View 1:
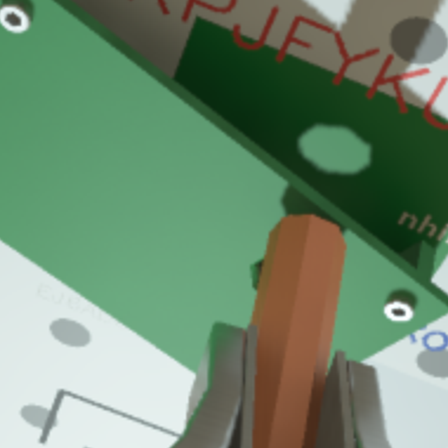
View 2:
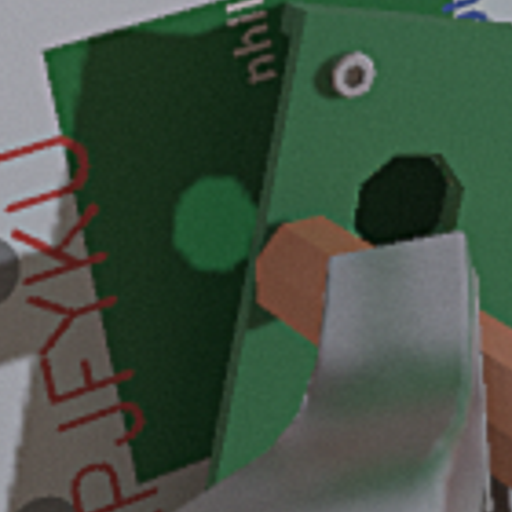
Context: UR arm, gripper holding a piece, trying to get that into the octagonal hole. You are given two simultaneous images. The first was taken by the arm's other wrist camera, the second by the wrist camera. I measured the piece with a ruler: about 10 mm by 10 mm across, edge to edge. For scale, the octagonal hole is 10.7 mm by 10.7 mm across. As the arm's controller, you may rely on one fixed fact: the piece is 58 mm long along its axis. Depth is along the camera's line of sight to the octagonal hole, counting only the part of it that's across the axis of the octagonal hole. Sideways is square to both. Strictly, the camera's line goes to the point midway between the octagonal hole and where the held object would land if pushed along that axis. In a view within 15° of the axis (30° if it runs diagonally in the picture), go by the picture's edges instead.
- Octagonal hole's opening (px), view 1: [290, 281]
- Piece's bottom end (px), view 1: [308, 236]
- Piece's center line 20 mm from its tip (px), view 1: [286, 357]
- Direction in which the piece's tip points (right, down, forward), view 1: [0.16, -0.72, 0.68]
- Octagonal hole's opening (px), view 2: [407, 209]
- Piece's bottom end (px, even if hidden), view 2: [303, 269]
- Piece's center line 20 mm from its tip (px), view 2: [405, 337]
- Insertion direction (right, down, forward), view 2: [-0.44, -0.25, 0.86]
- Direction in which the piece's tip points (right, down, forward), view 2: [-0.49, -0.16, 0.85]
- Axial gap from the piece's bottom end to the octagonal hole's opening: 2.1 mm
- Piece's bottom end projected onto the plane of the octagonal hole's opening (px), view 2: [294, 260]
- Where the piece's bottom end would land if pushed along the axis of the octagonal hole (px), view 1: [311, 226]
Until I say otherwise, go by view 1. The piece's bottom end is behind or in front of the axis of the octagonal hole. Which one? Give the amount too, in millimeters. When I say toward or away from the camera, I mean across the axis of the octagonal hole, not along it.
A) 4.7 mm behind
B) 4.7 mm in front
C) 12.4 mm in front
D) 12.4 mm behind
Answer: C
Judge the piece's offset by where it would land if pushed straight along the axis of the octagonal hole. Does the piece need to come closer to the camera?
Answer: No.
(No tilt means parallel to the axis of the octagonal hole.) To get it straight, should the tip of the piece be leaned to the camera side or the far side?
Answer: Lean it 5° to the far side.
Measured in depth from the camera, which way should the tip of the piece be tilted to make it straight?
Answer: Away from the camera
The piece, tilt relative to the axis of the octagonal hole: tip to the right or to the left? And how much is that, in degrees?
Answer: Left, 4°
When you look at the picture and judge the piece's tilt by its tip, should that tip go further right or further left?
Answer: The tip should go further right.
